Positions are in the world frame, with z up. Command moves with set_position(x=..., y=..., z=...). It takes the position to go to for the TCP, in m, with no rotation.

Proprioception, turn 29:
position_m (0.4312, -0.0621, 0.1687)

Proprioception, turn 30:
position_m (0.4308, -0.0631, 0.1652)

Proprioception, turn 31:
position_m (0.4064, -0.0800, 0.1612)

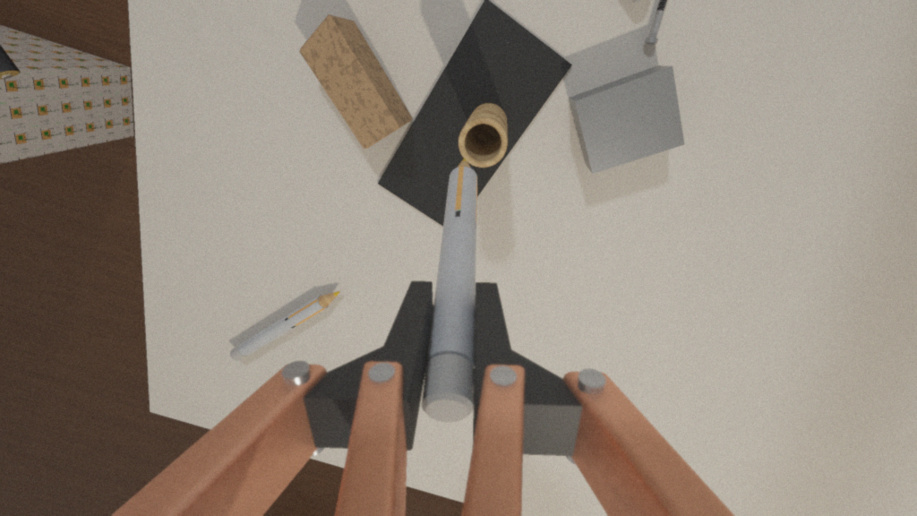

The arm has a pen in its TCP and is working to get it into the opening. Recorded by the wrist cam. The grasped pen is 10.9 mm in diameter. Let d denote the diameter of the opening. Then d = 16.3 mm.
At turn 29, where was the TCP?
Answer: (0.4312, -0.0621, 0.1687)
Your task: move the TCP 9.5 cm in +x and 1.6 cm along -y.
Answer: set_position(x=0.5014, y=-0.0960, z=0.1612)
